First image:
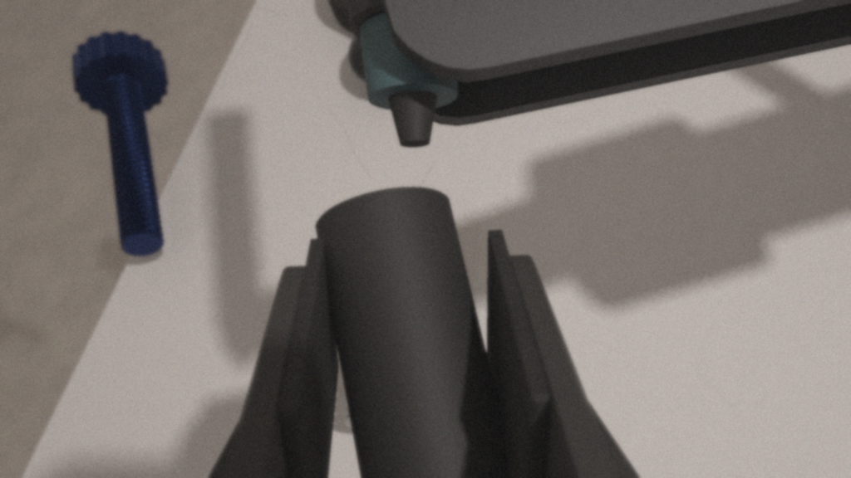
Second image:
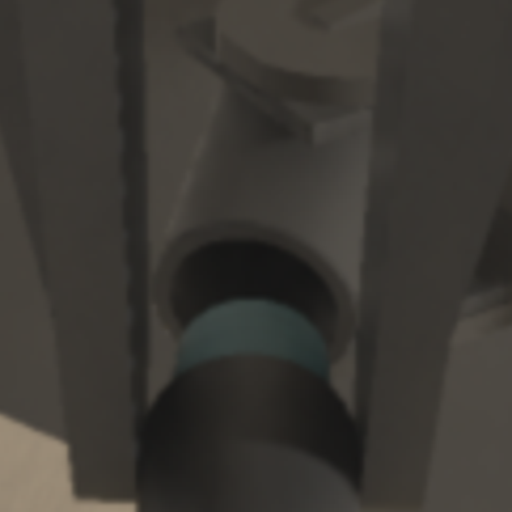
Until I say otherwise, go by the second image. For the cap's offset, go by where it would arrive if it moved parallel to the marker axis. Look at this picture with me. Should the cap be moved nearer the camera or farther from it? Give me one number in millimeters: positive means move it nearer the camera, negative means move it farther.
+5 mm
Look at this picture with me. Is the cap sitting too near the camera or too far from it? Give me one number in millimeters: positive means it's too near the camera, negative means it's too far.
-5 mm
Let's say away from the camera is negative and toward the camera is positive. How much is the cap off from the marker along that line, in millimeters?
-5 mm
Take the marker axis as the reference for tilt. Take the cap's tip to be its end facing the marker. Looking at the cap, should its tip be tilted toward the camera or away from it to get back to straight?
toward
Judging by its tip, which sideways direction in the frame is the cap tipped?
Left
